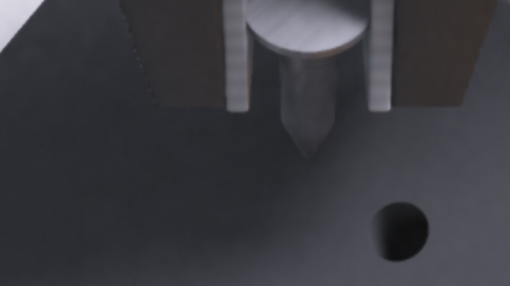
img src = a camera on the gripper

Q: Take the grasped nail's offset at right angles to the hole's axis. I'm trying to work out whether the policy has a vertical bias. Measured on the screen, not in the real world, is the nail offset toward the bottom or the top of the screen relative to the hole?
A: Top
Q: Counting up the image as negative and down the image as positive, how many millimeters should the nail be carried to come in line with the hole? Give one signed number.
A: +9.4 mm
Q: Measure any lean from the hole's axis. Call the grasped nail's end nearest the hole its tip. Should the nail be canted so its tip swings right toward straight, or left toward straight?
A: Right
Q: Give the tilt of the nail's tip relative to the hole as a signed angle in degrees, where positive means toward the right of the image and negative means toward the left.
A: -19°
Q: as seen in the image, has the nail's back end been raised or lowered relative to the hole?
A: it's been raised.
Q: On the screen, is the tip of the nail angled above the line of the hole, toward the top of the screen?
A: No
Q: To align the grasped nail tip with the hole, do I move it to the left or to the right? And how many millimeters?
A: 9.5 mm right
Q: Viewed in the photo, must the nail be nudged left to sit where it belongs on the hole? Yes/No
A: No
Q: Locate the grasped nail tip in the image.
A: (308, 156)
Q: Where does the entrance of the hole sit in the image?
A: (398, 231)
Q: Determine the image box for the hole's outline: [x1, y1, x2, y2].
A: [368, 201, 429, 261]
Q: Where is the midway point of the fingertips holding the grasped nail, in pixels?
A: (308, 68)
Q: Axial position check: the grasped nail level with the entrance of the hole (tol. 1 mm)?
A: Yes
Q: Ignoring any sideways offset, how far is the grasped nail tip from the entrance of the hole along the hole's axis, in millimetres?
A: 0.3 mm
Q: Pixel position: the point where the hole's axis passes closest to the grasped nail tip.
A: (397, 230)
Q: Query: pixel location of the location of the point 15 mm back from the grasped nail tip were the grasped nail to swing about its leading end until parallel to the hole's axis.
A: (256, 101)
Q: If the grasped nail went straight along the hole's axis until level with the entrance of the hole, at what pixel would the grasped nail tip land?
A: (309, 157)
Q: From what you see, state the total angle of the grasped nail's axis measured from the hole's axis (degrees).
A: 21
